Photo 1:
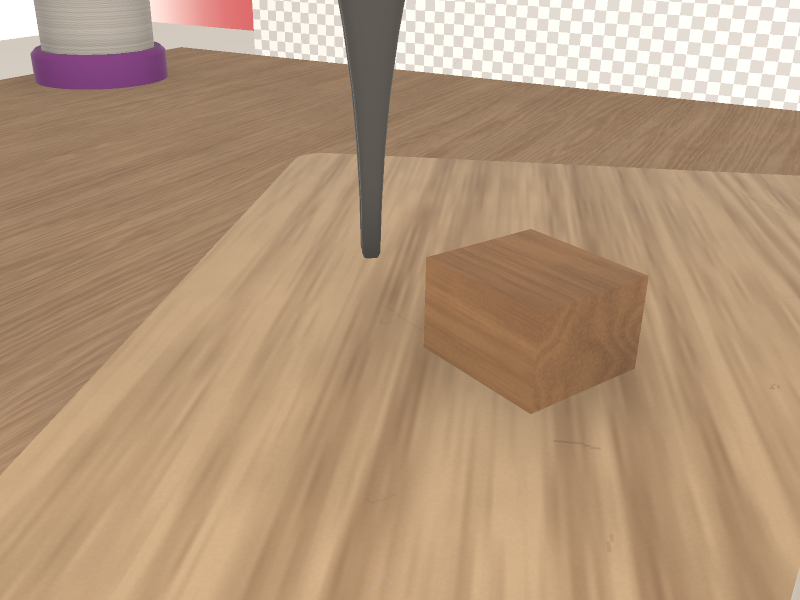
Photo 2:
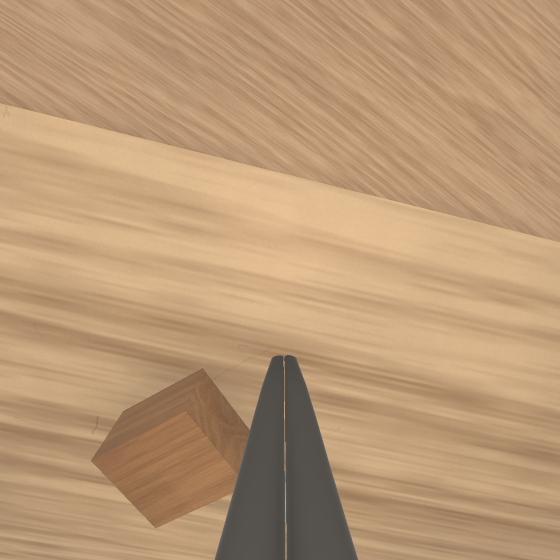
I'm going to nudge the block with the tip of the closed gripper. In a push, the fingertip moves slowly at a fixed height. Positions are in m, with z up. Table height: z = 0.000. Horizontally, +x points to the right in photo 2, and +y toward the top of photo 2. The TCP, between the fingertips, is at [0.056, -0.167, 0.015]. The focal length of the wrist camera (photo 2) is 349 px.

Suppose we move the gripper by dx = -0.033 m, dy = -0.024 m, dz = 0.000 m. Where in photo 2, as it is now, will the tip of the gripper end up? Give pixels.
[195, 416]

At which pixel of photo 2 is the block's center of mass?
[179, 445]

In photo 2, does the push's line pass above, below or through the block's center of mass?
Above it

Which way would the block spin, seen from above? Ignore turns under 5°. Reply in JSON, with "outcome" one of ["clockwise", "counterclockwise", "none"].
{"outcome": "counterclockwise"}

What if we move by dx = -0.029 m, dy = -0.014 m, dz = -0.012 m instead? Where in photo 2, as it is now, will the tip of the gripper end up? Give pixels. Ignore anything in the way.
[211, 374]

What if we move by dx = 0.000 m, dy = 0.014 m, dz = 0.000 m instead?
[284, 324]
